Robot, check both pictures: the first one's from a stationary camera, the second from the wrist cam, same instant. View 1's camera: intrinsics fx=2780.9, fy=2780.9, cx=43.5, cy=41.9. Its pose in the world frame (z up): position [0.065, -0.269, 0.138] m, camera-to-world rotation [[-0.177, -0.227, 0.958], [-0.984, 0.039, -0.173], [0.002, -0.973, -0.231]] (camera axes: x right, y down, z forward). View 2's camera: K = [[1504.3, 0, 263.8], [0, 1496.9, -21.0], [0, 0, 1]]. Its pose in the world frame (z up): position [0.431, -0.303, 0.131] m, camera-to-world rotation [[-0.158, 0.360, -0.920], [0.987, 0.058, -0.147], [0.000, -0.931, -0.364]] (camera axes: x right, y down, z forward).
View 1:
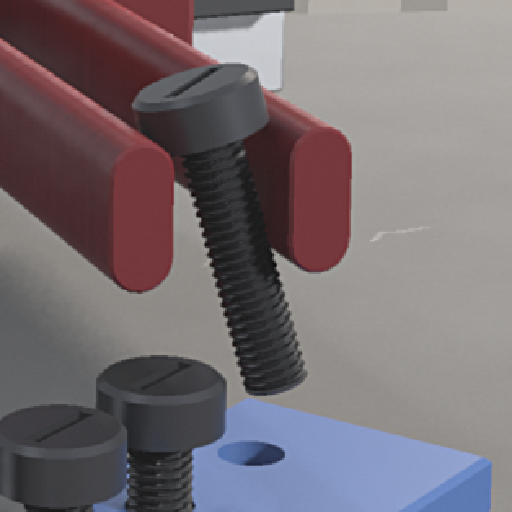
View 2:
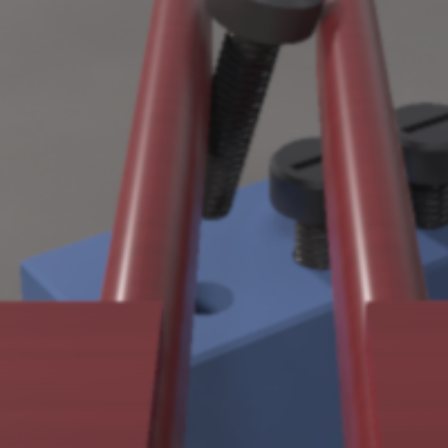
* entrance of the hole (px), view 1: (251, 453)
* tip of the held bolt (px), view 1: (276, 383)
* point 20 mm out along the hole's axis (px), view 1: (255, 246)
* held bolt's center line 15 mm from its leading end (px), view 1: (233, 228)
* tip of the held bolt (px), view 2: (203, 204)
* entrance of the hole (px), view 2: (204, 298)
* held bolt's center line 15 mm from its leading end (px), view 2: (238, 88)
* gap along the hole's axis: 9 mm
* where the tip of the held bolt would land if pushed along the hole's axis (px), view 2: (205, 273)
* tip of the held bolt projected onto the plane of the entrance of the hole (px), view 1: (274, 472)
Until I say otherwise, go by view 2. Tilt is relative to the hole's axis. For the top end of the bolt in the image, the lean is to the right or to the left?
right
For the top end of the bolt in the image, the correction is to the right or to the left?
left
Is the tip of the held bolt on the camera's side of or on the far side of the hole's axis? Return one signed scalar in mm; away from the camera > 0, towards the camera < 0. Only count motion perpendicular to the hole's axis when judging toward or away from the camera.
5
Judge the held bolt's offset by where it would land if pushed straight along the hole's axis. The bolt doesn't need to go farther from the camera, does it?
No, it doesn't.
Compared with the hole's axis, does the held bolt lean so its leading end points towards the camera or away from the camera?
away
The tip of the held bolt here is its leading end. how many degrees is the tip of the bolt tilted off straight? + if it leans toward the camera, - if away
-7°
